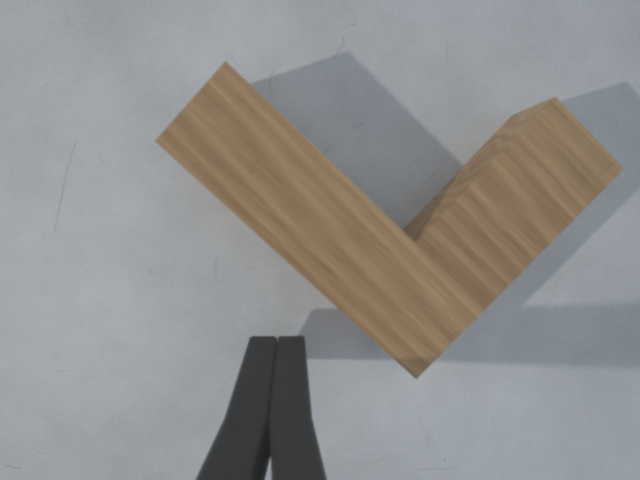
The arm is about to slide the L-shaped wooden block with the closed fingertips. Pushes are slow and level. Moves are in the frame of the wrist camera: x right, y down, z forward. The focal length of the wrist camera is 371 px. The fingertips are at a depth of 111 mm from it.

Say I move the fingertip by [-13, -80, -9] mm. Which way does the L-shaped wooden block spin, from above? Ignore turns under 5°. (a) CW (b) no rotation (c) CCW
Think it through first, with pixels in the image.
The push goes from [278, 355] to [227, 75].
In the image, it goes mostly up.
The center of mass is at [386, 218].
The push's line passes left of the center of mass.
Pushing up, left of the center of mass, turns it clockwise.
Answer: a
